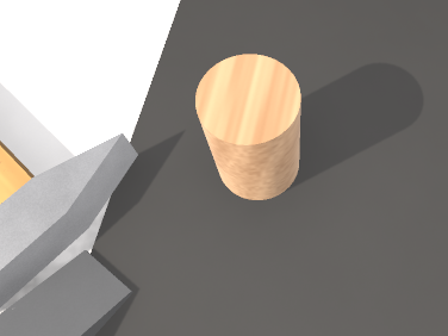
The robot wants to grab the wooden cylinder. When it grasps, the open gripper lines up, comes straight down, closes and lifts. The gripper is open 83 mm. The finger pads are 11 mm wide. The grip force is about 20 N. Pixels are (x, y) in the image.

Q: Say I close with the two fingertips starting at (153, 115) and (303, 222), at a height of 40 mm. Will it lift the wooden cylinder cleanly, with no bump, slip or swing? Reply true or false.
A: false
